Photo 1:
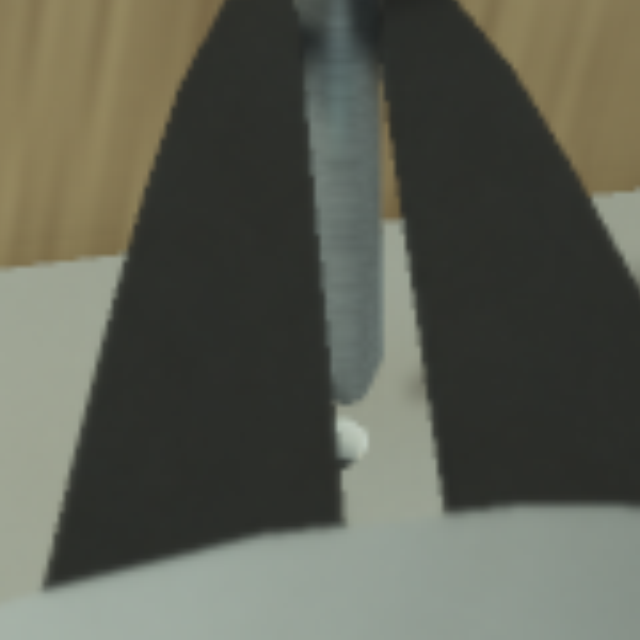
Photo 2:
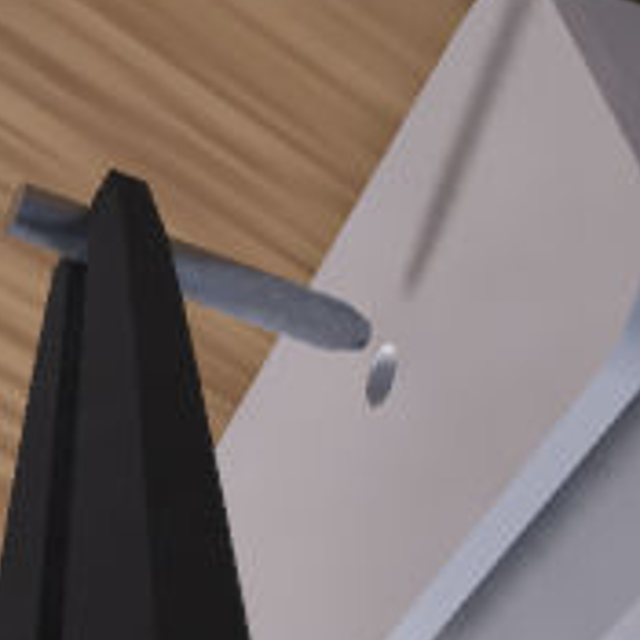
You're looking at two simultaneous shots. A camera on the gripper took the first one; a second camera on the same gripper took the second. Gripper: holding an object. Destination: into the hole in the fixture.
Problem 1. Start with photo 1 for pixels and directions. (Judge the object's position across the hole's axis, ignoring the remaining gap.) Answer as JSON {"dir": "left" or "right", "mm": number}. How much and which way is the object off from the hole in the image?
{"dir": "right", "mm": 2.4}
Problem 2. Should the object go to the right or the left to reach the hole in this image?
The left
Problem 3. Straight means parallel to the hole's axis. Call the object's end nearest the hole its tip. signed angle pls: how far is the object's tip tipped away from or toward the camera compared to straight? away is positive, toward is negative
+3°
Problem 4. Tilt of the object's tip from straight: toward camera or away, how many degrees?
Away, 3°
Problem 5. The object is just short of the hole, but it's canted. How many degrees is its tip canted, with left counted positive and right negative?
+5°
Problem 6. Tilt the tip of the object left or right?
Right
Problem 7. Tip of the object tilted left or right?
Left
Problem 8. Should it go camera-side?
Yes.
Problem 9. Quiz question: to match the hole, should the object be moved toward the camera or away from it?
Toward it
